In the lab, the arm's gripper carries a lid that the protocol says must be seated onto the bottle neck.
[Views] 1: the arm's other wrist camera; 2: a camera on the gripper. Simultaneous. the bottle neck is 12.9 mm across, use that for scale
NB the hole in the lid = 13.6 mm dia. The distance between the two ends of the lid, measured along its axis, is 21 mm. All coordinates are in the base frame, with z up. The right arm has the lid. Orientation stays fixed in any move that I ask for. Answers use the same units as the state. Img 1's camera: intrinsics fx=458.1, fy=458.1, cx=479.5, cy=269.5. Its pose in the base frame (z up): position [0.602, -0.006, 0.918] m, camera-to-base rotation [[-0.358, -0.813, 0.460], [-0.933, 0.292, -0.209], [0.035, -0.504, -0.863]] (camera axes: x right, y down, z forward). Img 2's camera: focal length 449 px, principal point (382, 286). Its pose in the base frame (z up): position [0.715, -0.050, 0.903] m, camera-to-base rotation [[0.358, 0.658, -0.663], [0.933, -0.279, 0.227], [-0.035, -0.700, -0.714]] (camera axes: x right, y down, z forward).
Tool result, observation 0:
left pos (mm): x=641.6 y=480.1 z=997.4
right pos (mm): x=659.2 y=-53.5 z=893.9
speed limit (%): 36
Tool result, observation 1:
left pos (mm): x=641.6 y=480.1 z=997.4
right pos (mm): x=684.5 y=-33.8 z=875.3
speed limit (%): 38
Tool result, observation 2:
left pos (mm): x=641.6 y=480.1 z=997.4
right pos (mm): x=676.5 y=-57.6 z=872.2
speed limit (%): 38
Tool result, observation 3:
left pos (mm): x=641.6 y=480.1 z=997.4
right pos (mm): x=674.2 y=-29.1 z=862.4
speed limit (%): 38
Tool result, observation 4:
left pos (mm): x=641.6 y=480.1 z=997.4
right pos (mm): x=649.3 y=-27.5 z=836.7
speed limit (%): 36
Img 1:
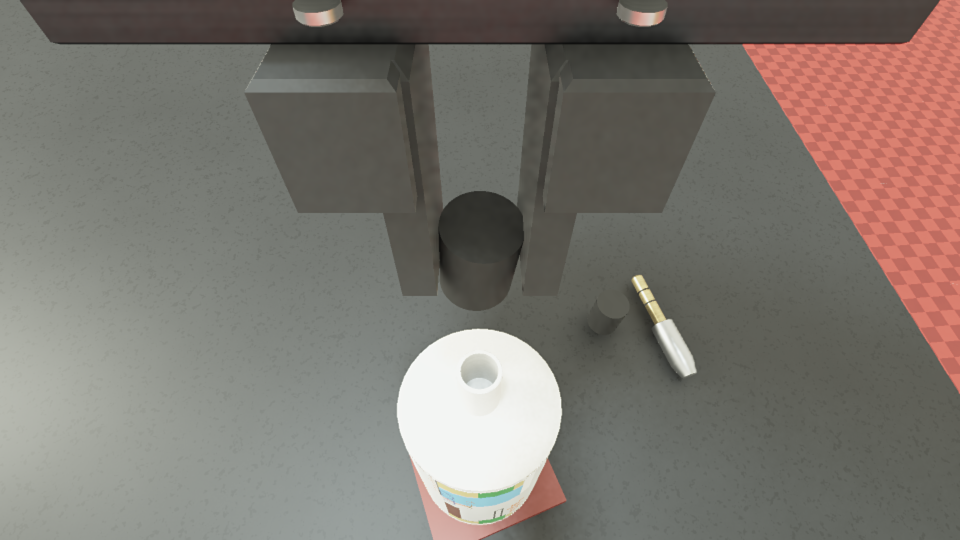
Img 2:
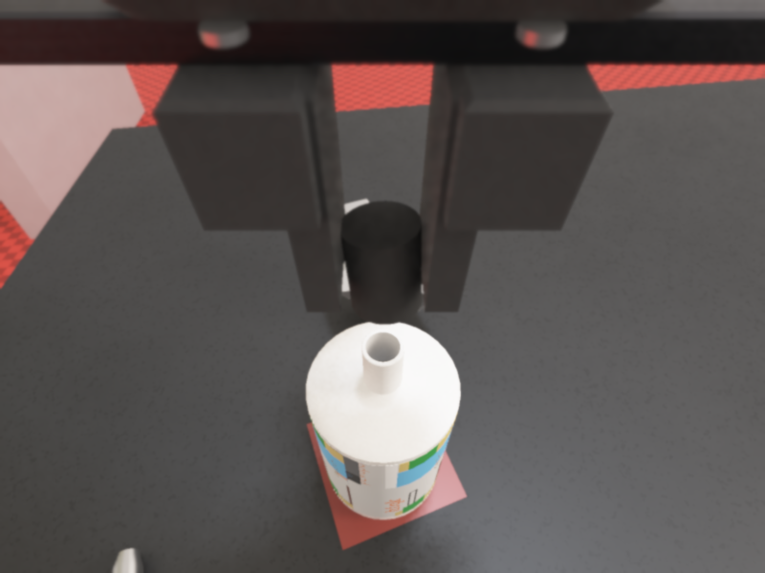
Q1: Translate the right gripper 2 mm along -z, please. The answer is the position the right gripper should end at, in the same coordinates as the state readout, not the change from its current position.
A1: x=649.3 y=-27.5 z=834.7
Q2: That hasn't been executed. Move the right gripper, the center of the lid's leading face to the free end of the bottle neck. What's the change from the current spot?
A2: x=-11.0 y=2.0 z=-32.5
